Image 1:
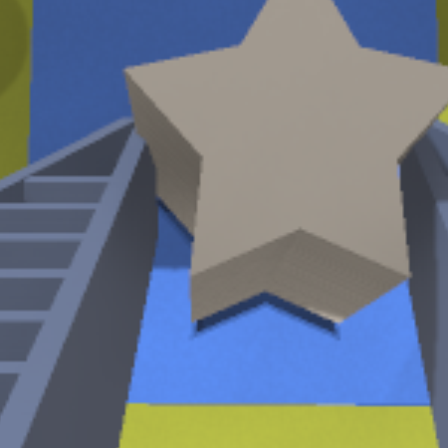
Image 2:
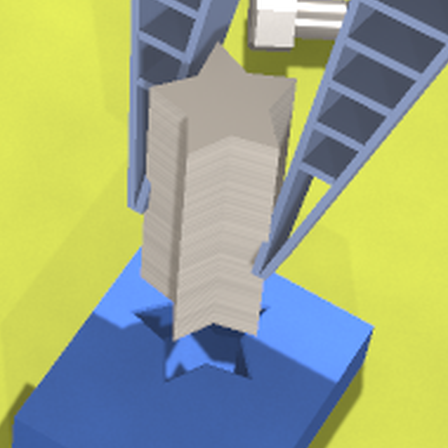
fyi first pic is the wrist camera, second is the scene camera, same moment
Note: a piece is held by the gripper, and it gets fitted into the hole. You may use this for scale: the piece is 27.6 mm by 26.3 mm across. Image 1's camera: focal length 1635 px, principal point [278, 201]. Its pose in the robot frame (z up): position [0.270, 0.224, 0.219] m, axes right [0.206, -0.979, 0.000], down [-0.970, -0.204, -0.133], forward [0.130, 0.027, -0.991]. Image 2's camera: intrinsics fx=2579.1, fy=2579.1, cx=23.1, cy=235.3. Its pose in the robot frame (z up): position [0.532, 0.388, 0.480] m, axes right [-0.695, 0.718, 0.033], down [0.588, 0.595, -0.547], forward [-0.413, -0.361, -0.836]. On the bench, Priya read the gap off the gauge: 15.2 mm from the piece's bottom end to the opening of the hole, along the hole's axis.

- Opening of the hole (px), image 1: [266, 237]
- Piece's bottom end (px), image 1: [265, 222]
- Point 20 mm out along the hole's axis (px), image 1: [265, 217]
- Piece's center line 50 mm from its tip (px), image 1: [290, 154]
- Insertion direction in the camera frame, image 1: [0.00, 0.13, 0.99]
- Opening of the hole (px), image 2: [202, 328]
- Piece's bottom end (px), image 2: [209, 290]
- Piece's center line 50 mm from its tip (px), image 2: [222, 145]
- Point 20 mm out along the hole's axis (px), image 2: [211, 278]
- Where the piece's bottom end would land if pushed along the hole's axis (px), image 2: [202, 328]
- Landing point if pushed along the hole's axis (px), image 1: [266, 236]
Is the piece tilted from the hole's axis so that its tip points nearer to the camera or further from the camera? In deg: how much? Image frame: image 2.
Nearer, 1°
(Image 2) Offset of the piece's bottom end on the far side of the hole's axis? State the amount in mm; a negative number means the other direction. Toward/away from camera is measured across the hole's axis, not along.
0
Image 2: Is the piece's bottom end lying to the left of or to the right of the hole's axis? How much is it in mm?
0 mm
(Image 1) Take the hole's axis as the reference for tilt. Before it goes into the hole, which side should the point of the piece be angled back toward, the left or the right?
It should be angled back toward the right.
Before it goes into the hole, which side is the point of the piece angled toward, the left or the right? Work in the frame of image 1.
It's angled toward the left.
